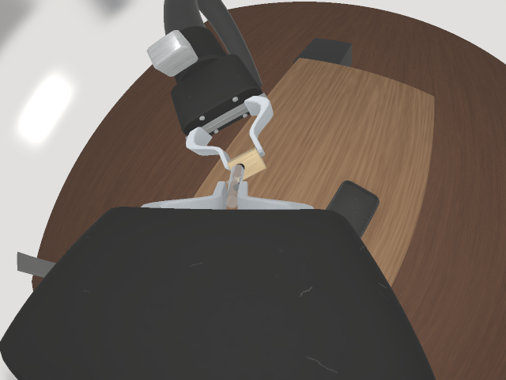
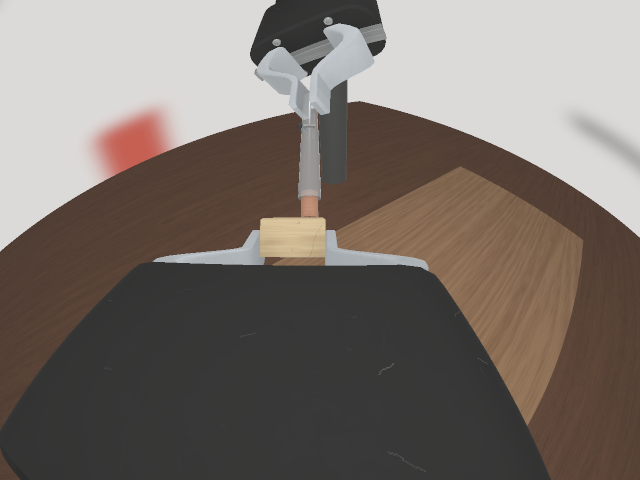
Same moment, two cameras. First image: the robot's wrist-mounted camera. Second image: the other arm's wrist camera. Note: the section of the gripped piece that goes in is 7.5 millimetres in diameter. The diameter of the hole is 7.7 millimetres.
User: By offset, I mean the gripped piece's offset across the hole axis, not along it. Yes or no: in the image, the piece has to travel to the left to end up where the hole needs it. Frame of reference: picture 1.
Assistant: No

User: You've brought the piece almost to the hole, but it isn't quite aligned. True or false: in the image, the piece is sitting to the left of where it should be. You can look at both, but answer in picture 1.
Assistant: True

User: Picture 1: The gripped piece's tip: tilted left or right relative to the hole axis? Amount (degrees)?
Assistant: 1 degree left
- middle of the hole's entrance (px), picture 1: [240, 167]
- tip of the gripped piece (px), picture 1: [238, 168]
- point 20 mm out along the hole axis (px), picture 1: [238, 174]
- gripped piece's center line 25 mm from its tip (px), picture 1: [236, 177]
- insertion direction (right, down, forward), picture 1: [0.00, -0.33, 0.94]
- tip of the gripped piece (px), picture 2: [309, 217]
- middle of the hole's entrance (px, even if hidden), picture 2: [306, 220]
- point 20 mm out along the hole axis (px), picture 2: [307, 176]
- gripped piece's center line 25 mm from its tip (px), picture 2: [309, 164]
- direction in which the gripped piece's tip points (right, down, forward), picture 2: [0.01, 0.99, -0.11]
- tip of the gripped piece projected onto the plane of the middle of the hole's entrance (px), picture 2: [309, 219]
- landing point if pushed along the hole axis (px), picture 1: [238, 168]
